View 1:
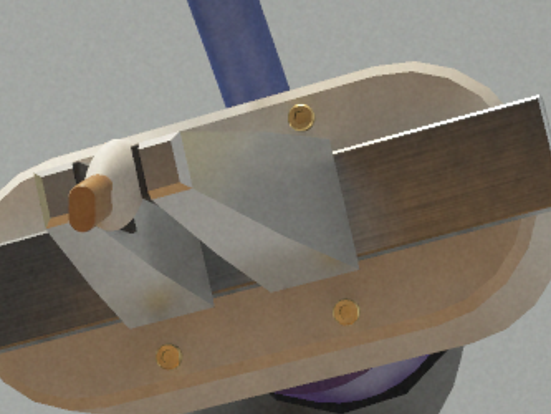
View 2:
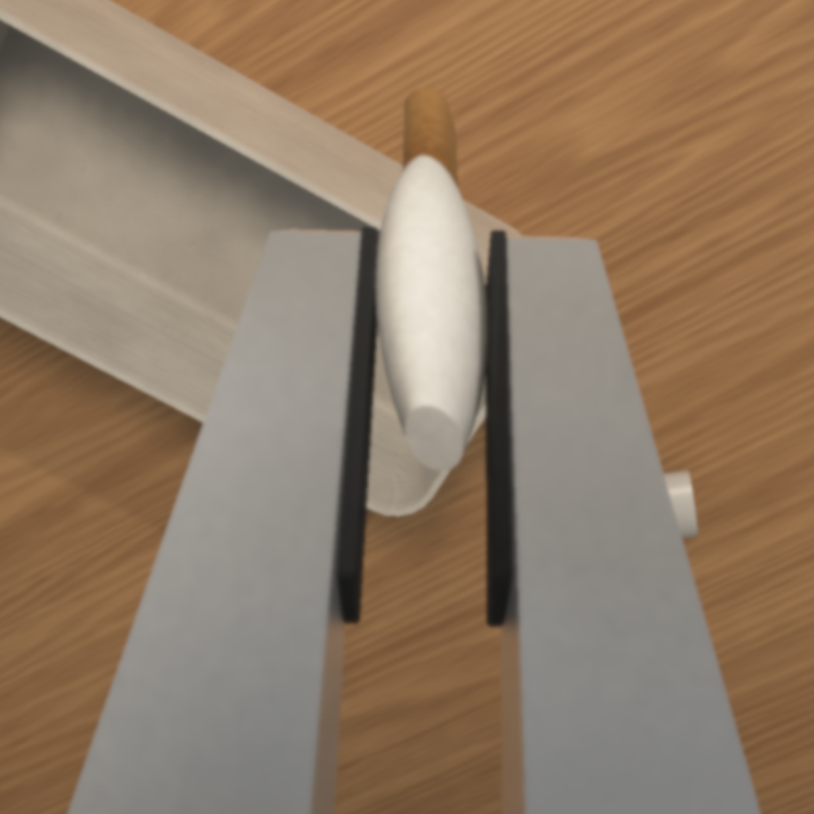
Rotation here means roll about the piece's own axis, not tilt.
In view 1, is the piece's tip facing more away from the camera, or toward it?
Toward
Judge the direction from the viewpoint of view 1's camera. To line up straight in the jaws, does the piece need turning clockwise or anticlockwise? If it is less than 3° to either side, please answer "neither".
Anticlockwise
